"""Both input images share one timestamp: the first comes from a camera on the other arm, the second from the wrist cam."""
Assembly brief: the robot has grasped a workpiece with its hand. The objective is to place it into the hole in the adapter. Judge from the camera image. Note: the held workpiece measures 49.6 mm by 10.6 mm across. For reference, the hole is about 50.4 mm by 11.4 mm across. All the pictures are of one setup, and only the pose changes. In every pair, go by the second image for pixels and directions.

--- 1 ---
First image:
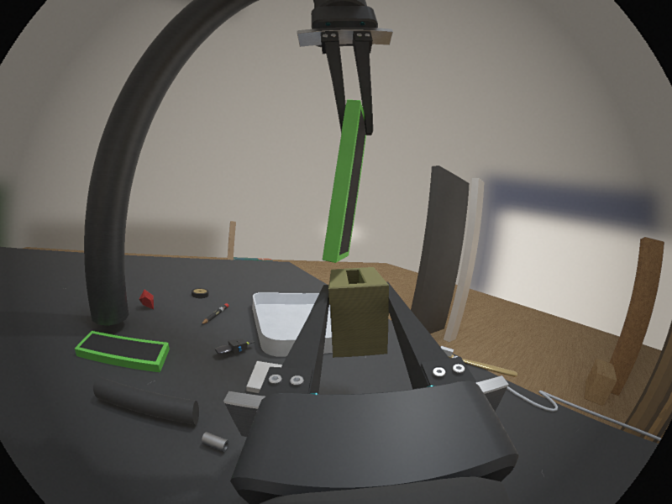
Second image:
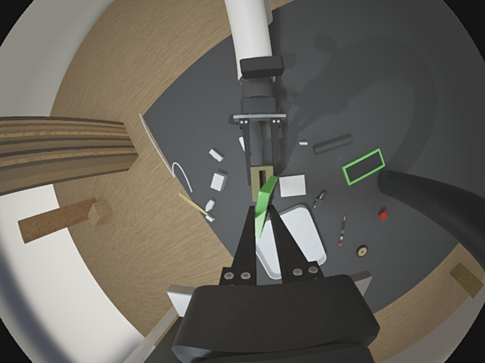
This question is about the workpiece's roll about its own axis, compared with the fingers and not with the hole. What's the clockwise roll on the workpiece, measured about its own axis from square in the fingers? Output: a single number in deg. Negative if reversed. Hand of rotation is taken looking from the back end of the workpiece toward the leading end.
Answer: 13
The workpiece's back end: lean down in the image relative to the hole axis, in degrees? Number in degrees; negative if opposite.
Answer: 1
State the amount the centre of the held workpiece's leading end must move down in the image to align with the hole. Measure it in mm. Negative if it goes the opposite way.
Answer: -7
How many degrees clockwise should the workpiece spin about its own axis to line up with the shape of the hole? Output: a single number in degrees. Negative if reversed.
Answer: -13
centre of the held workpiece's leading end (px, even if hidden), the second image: (271, 190)
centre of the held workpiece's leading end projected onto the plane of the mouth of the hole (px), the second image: (270, 188)
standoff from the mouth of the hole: 13 mm

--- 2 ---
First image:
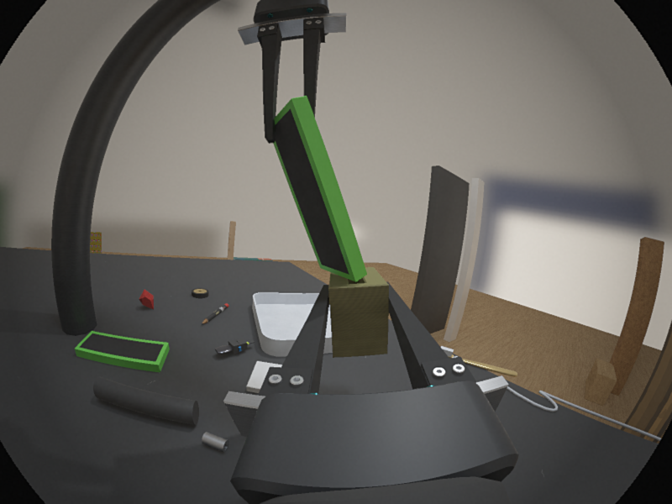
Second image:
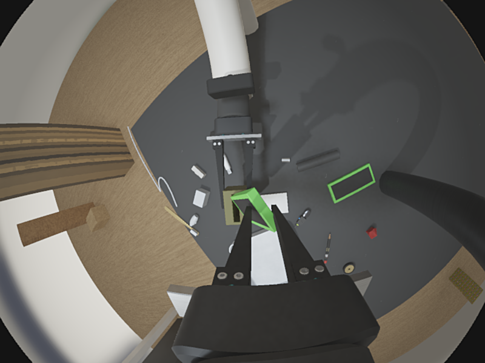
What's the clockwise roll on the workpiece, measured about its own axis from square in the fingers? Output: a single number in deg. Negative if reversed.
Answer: -34
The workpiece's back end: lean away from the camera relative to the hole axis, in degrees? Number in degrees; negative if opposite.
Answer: -18
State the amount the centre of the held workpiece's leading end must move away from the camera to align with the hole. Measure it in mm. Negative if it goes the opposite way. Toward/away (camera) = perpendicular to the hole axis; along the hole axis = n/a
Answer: 6
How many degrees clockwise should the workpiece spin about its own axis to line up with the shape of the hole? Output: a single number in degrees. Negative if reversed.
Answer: 32
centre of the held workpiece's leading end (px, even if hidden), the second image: (241, 207)
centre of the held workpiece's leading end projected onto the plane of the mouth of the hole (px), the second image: (241, 206)
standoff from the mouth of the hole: 4 mm

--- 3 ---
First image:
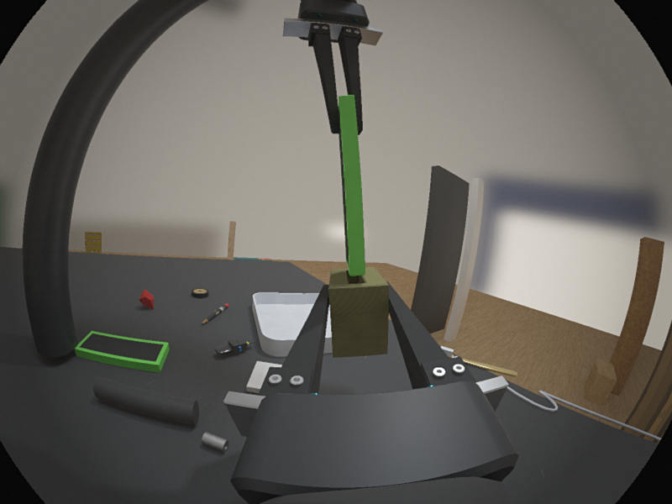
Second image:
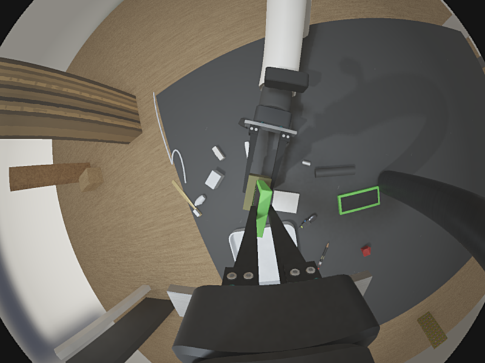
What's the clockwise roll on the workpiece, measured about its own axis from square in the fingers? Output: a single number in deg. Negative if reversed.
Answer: 13
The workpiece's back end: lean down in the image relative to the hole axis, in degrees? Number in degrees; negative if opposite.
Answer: -2
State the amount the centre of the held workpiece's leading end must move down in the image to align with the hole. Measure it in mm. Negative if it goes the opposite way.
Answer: 3
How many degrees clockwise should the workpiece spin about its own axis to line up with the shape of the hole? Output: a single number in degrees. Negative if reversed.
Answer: 1
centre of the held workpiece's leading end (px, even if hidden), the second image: (257, 194)
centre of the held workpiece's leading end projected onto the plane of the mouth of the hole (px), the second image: (257, 193)
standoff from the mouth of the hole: 7 mm

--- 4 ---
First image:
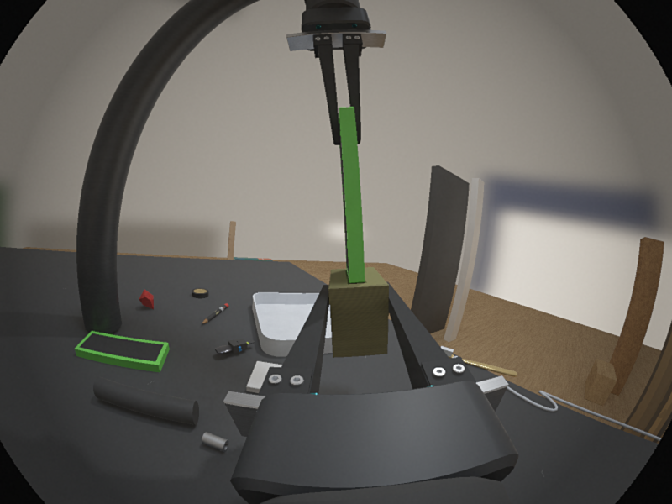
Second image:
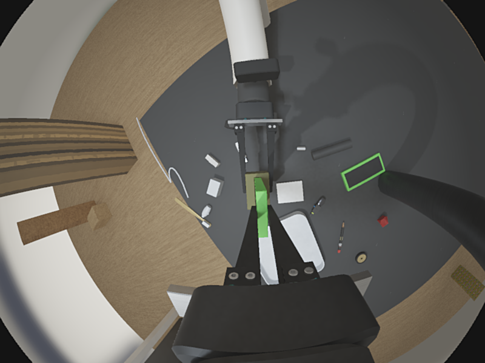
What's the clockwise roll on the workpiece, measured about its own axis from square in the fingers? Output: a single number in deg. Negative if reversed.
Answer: 0
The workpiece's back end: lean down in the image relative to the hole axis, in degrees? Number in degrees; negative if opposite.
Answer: 0
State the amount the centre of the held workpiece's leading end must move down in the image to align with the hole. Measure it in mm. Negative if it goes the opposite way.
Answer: 0
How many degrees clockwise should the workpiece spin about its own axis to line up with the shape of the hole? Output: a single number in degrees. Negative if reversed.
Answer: 0
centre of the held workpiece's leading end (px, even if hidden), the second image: (258, 192)
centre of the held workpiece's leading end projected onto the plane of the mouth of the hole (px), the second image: (258, 192)
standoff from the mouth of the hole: 0 mm

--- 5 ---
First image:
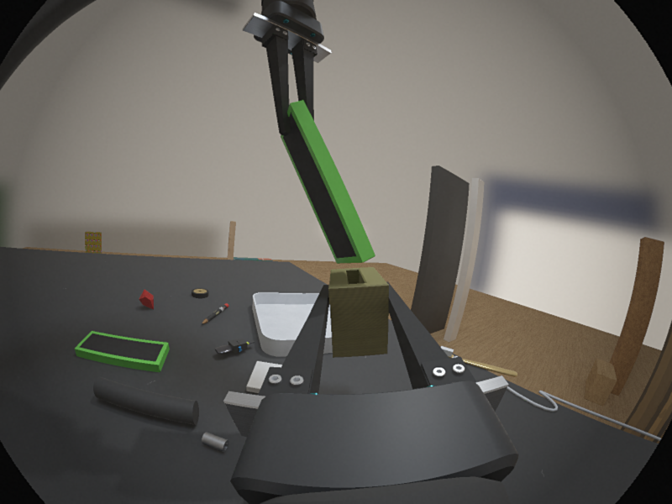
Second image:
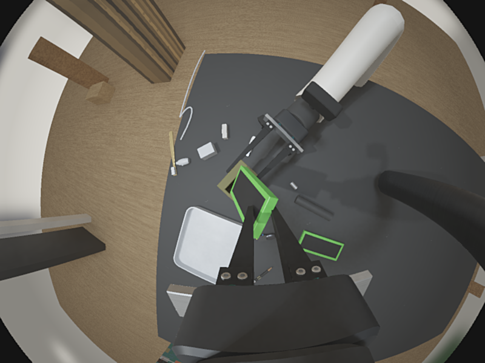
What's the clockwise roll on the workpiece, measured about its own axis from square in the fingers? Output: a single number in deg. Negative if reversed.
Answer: 27
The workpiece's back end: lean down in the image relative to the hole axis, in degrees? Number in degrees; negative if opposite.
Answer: 15
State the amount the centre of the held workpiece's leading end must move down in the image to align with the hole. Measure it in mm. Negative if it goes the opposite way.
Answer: 3
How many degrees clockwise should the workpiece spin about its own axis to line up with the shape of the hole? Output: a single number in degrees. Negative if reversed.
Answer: 22
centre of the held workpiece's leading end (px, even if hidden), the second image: (238, 179)
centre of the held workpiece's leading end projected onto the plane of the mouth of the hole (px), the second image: (238, 179)
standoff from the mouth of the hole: 12 mm
